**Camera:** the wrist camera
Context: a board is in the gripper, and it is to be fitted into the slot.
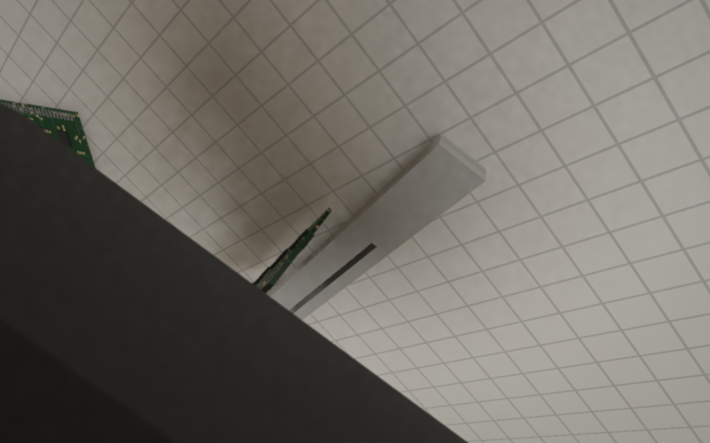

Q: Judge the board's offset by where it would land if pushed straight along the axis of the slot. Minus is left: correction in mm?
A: 19.9 mm

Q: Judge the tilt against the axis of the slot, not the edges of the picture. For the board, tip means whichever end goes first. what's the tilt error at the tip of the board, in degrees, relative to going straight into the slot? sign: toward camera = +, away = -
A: -2°

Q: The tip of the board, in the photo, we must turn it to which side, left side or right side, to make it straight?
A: left

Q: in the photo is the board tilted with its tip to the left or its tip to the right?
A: right

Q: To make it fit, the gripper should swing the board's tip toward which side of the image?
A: Left

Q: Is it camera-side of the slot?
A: Yes.

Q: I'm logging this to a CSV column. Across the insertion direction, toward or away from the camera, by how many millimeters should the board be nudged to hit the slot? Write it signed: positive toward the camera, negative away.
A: -11.8
